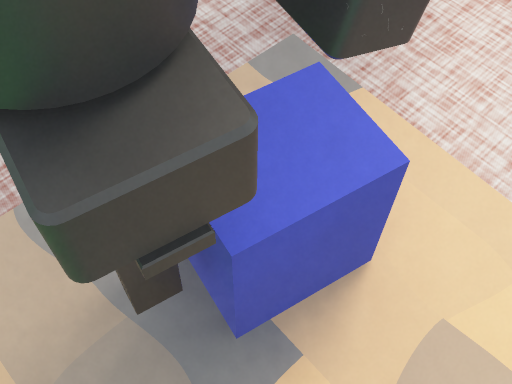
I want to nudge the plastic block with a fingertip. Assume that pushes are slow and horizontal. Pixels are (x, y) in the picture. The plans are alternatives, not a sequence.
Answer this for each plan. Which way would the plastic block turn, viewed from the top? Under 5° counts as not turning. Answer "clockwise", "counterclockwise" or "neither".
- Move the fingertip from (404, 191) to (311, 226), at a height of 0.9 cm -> neither
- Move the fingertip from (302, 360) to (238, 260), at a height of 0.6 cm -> clockwise
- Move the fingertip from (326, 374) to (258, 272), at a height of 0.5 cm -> clockwise
